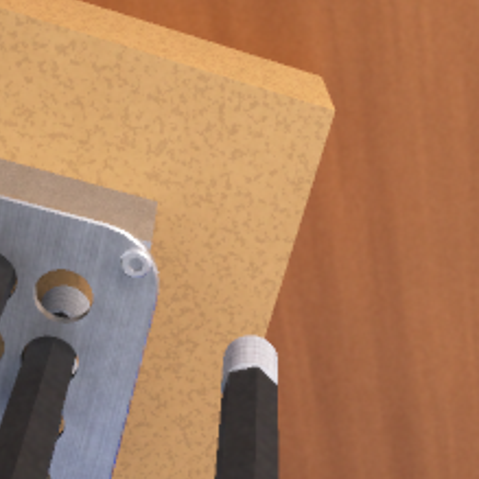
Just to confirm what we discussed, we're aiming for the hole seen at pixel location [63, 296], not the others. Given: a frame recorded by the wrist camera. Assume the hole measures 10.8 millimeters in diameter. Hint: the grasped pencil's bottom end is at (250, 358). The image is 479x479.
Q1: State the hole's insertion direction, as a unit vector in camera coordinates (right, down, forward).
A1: [-0.11, -0.50, 0.86]
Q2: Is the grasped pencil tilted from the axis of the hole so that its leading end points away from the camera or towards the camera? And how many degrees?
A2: 1° away
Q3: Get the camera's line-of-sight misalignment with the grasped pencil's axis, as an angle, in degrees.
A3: 24
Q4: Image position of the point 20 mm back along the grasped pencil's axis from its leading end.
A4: (249, 405)
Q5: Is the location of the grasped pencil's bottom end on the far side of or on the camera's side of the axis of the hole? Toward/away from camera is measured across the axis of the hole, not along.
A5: Far side
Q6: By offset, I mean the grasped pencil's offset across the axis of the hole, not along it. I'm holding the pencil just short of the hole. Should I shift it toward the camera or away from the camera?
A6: I should shift it toward the camera.
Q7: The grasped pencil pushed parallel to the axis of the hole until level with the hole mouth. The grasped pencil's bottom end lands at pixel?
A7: (250, 350)
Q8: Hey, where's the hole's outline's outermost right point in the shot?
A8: (93, 300)
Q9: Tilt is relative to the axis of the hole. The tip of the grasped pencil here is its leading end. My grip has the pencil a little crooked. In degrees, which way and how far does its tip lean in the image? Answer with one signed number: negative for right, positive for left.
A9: -3°
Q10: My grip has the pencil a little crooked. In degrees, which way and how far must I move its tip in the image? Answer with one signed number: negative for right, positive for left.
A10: 3°
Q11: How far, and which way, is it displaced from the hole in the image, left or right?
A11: 36 mm right
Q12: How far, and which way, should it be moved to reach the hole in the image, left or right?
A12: 36 mm left
